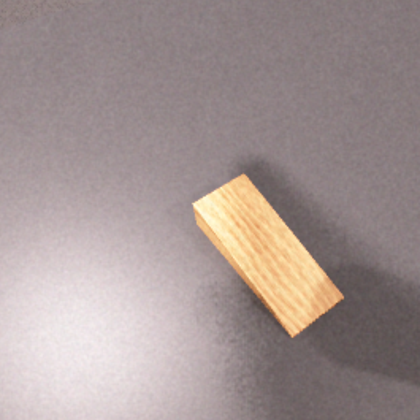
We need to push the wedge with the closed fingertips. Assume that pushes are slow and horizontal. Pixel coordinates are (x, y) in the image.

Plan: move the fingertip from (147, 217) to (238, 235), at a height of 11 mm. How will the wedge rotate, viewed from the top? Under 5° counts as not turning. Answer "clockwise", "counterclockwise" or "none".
clockwise
